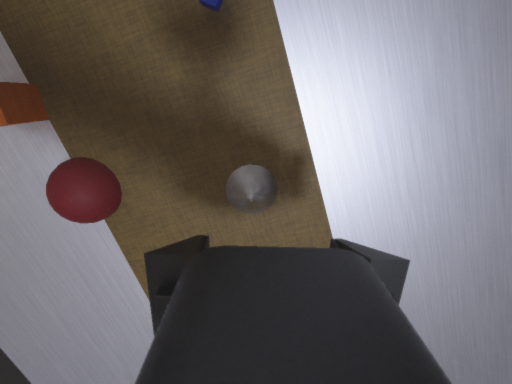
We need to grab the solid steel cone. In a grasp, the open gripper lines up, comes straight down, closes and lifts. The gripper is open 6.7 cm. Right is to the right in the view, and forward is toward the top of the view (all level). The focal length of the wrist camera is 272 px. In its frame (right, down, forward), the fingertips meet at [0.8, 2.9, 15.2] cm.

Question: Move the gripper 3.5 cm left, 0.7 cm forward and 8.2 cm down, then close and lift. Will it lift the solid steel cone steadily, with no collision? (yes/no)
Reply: no

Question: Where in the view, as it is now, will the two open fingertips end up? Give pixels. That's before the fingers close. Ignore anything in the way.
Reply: [182, 185] and [263, 187]

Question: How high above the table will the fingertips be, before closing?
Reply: 1.8 cm
